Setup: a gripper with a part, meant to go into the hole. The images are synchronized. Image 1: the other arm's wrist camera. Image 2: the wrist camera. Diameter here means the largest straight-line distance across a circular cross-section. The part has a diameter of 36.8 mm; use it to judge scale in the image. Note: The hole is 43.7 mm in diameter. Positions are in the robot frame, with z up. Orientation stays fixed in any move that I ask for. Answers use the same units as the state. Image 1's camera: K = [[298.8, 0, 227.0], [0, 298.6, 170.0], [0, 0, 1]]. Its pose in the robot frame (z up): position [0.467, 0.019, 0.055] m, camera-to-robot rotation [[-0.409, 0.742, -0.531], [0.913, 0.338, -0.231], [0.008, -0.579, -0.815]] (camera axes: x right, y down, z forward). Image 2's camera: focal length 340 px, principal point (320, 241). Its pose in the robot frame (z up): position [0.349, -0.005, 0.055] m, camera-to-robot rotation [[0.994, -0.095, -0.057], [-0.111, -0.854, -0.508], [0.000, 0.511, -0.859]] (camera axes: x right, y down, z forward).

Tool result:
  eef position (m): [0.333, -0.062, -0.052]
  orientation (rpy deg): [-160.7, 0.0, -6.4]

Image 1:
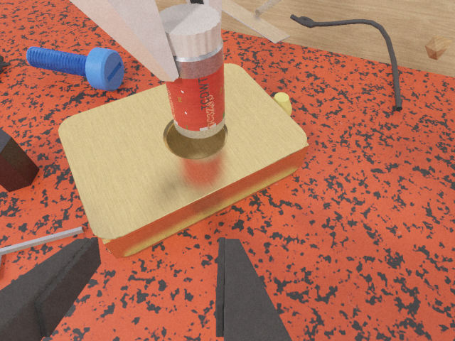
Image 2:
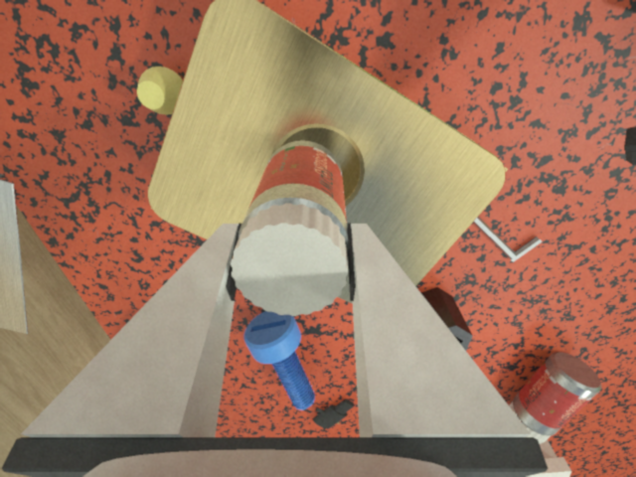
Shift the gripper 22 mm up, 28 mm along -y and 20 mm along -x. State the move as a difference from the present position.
[-0.020, -0.028, 0.022]
